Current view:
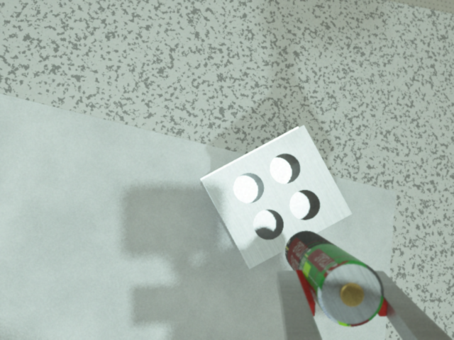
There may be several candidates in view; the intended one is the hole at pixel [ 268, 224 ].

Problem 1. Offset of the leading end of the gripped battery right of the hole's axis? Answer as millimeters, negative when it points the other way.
9
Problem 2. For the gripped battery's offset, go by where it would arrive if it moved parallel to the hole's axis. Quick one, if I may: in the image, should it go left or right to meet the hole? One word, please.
left
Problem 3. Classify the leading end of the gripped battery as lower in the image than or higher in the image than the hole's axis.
Lower
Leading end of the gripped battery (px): x=306, y=251
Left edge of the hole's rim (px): x=253, y=224
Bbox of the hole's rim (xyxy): [253, 209, 283, 239]
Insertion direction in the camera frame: [0.00, 0.03, 1.00]
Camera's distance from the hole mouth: 25.8 cm
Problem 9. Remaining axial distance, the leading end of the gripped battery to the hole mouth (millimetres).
Unclear when looking along the axis: probably 59 to 86 mm. A look from the side would help.
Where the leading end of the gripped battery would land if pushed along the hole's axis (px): x=282, y=230
